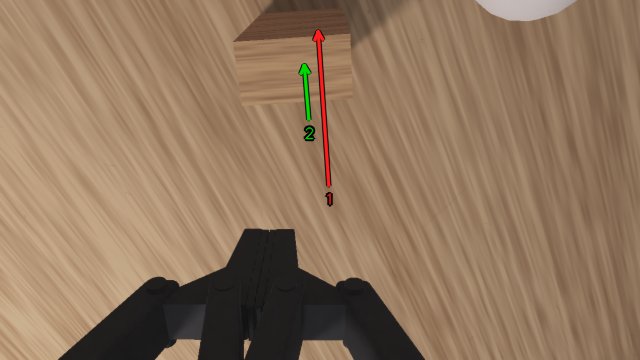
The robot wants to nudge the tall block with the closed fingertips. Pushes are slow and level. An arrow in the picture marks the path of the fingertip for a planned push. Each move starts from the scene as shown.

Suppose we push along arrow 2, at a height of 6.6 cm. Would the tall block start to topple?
Yes

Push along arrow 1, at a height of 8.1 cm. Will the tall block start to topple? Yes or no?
Yes
